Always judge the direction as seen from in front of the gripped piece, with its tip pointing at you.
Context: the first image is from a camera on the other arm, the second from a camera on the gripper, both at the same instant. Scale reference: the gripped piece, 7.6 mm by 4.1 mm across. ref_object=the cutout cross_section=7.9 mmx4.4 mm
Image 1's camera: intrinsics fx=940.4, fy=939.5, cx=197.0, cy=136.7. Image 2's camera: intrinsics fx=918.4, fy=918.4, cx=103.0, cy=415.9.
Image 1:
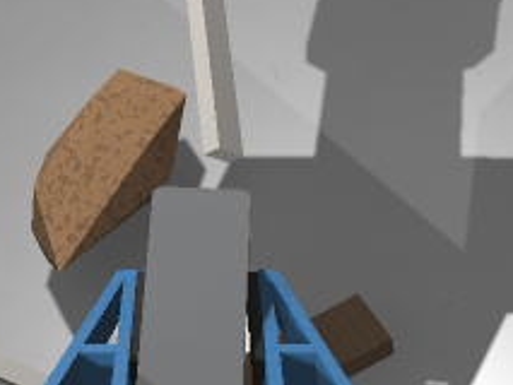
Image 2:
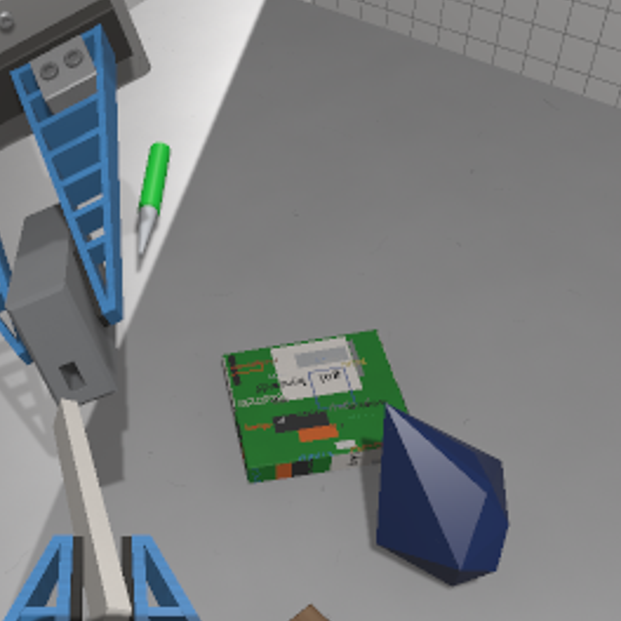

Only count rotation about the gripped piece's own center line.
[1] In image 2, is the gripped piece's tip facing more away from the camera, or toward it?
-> away
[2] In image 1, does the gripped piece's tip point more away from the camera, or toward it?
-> toward
